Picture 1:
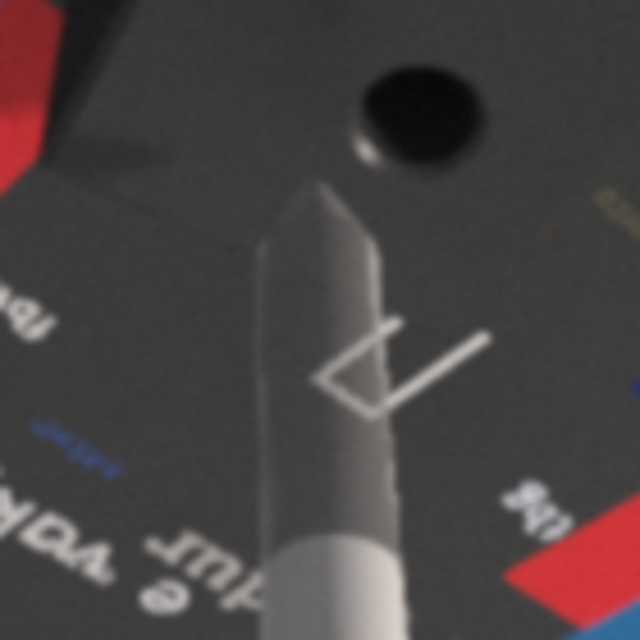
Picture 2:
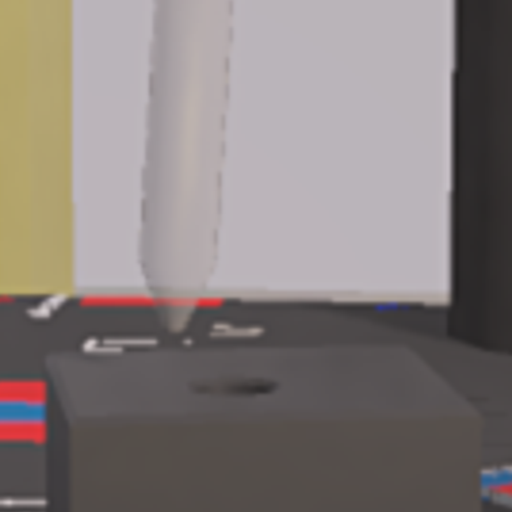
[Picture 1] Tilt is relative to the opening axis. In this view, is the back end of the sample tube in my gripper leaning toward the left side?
No
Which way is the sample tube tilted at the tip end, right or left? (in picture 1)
Left
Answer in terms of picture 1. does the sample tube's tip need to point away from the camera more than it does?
no
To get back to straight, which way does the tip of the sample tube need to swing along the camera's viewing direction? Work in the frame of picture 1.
Toward the camera
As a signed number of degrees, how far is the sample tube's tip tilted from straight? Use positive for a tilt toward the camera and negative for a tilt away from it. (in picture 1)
-2°
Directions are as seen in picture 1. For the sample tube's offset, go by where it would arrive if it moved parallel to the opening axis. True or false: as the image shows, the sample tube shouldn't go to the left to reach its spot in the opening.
True
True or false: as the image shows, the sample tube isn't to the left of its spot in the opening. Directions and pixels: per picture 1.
False
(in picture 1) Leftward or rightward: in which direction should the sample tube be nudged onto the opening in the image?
Rightward
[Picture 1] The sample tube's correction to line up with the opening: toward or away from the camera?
Toward
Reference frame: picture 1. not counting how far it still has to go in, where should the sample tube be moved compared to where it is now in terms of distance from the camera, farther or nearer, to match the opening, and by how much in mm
nearer, 3 mm
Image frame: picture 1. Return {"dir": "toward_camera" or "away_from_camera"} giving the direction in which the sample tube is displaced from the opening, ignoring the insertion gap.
{"dir": "away_from_camera"}
